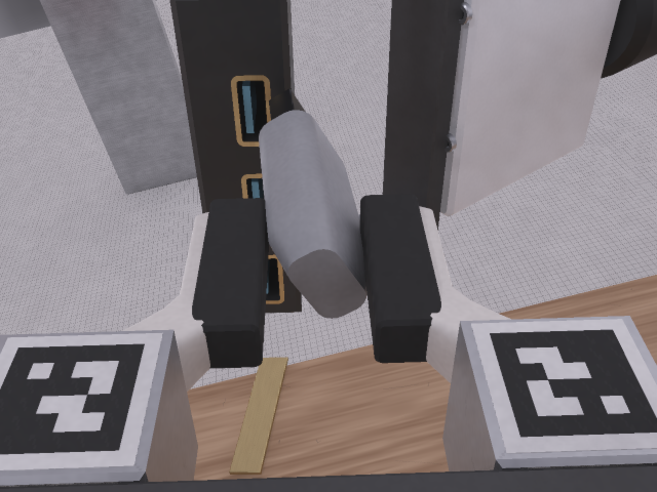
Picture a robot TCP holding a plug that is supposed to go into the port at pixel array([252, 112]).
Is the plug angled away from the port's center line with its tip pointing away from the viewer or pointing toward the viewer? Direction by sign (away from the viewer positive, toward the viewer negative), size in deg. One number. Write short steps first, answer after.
Tip at (296,119)
30 mm back along its center line: (315,217)
If it were straight, that would be at (295,220)
The difference has a component of 3.0 px toward the viewer
At about 5.53 px/mm, that's 3.0 / 5.53 = 0.5 mm
Its rear end leans asin(0.5 / 30) = 1° that way, so its tip points away from the viewer
Answer: 1
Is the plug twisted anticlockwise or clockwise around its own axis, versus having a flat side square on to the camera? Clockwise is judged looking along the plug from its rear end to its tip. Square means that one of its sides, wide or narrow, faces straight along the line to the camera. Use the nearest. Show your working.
Across its tip, its midline runs from (285,125) to (307,113)
Square to the camera, that would run from (284,122) to (308,117)
So it's rolled about 21° anticlockwise
Answer: anticlockwise
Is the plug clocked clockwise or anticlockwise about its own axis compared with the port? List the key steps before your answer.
Across its tip, its midline runs from (285,125) to (307,113)
Matched to the port, that would run from (283,120) to (308,118)
So it's rolled about 29° anticlockwise
Answer: anticlockwise
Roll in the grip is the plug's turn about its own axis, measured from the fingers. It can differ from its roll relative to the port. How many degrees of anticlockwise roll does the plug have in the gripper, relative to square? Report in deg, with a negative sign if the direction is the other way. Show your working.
Across its tip, its midline runs from (285,125) to (307,113)
Square in the fingers, that would run from (283,120) to (308,118)
So it's rolled about 29° anticlockwise
Answer: 29
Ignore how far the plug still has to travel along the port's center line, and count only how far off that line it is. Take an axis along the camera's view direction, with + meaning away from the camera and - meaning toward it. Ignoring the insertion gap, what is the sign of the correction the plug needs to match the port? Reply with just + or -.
+
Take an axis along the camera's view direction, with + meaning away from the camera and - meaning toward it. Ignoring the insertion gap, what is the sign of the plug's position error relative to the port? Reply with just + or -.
-
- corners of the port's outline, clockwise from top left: (236,80), (264,80), (268,141), (242,142)
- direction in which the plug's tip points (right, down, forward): [-0.13, -0.62, 0.78]
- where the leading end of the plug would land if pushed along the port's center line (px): (296,110)
